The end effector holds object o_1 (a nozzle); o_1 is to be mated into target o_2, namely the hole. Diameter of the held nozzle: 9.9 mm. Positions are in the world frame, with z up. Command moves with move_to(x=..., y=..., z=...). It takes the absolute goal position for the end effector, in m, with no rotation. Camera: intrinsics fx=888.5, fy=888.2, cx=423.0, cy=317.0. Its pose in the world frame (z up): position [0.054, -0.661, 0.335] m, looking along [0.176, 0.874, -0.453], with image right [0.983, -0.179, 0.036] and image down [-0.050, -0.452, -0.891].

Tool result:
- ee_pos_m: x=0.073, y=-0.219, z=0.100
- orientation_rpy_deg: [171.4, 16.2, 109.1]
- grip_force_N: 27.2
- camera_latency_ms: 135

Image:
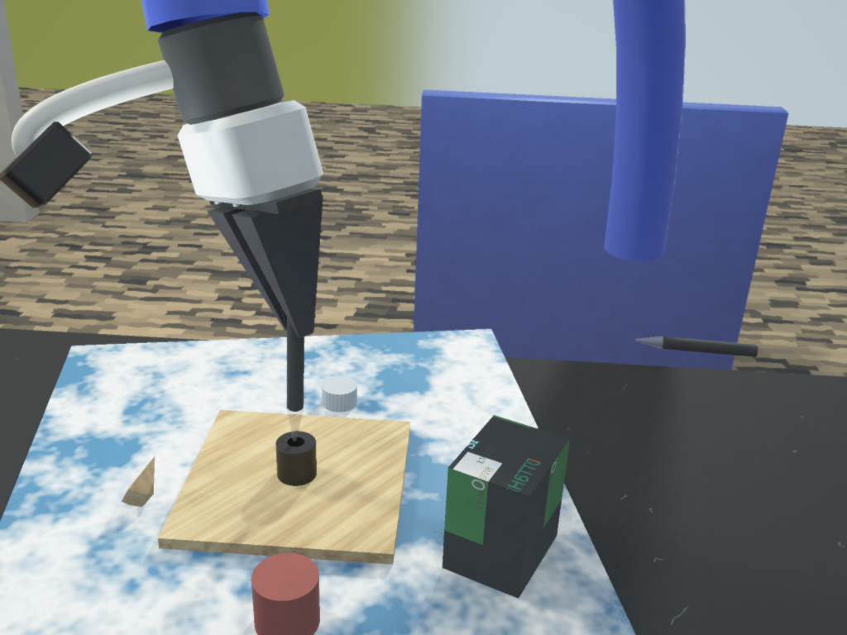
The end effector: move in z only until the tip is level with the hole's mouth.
move_to(x=0.073, y=-0.219, z=0.098)

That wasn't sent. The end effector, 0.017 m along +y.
move_to(x=0.073, y=-0.202, z=0.100)
